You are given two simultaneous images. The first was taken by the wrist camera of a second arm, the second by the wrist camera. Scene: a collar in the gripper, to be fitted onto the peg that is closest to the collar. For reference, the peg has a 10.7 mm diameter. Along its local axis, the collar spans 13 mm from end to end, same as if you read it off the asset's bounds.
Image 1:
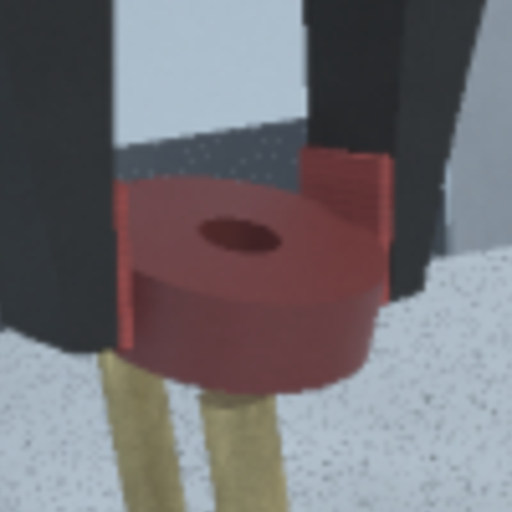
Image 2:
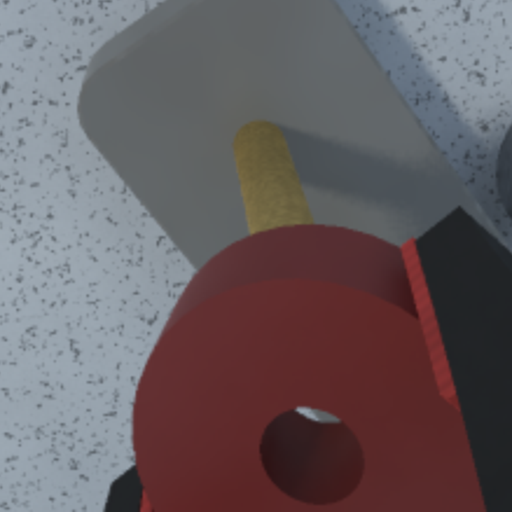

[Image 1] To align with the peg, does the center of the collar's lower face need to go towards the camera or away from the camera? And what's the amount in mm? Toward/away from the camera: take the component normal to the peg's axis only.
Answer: 0.1 mm towards
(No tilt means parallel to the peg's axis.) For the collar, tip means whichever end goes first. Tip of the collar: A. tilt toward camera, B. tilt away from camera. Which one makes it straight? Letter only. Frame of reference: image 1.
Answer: A
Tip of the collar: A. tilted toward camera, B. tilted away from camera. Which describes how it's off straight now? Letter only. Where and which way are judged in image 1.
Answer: B
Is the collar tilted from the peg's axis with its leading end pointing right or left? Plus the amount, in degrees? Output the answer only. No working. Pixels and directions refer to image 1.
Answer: 15.8° left
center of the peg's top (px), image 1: (236, 392)
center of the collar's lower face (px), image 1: (225, 322)
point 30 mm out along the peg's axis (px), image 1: (205, 180)
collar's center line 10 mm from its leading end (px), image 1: (236, 255)
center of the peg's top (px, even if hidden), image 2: (308, 325)
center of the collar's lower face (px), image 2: (324, 380)
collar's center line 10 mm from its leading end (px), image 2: (314, 438)
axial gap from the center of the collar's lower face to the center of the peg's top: 10.3 mm
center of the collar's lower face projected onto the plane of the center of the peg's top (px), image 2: (309, 326)
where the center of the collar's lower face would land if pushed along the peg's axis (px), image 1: (235, 392)
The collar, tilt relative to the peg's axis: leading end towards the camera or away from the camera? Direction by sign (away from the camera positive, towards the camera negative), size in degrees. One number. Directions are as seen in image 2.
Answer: 7.2
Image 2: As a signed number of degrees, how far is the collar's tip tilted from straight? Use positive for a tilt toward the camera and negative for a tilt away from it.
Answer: -7.2°
